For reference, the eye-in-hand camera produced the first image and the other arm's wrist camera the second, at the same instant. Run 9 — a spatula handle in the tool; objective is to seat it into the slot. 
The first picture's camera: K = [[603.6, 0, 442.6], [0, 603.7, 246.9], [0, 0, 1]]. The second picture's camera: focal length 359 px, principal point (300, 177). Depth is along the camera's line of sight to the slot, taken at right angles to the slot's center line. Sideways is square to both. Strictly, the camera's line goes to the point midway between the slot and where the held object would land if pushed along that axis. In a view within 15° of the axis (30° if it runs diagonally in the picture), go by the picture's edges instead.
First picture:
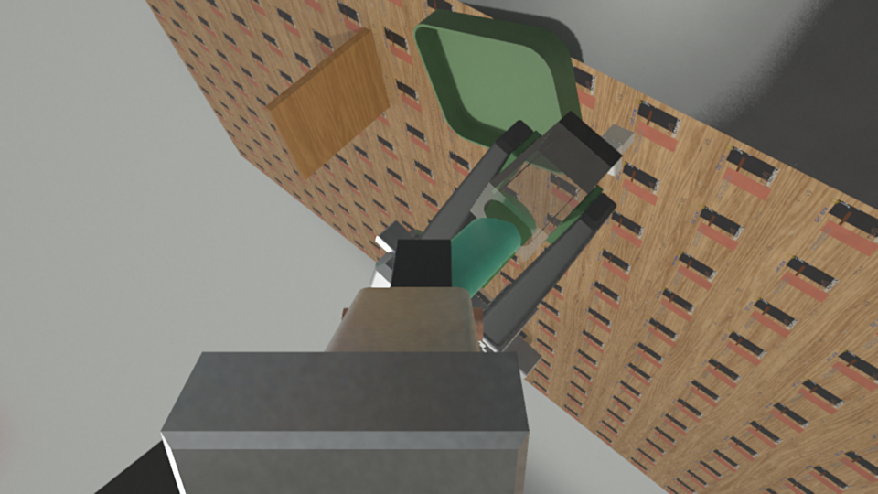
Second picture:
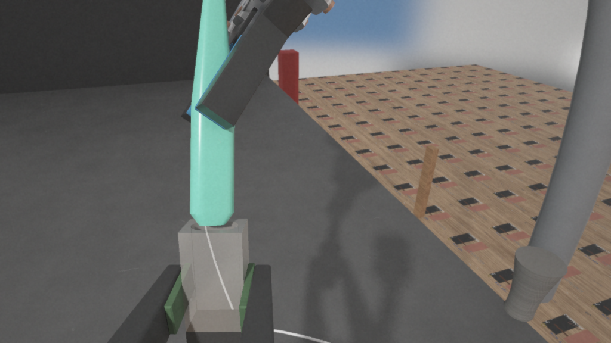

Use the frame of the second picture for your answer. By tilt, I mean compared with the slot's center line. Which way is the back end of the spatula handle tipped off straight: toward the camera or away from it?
The back end is tipped away from the camera.
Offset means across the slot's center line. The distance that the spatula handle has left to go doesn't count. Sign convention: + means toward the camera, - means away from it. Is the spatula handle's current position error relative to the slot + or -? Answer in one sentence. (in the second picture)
The error is +.
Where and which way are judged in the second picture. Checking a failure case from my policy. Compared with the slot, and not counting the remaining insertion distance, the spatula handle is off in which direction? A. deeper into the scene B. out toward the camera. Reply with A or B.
B
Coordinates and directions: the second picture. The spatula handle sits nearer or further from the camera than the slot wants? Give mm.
Nearer, 1.8 mm.
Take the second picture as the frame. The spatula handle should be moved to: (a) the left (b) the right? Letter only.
b
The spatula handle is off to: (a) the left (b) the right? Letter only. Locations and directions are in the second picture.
a
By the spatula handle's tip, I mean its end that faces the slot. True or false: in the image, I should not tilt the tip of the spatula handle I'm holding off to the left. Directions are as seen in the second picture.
True
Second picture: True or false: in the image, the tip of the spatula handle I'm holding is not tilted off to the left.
False
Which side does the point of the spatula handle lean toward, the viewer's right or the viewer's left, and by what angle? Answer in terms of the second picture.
The viewer's left, 4°
